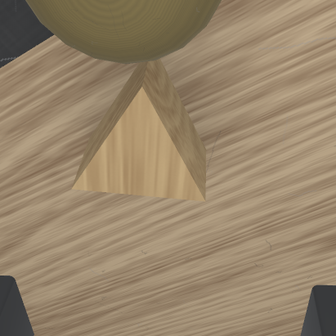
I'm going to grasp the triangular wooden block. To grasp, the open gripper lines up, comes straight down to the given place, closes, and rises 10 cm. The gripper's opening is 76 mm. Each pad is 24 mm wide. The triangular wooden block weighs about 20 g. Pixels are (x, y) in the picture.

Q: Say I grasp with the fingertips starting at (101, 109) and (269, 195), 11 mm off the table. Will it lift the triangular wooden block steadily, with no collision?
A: Yes
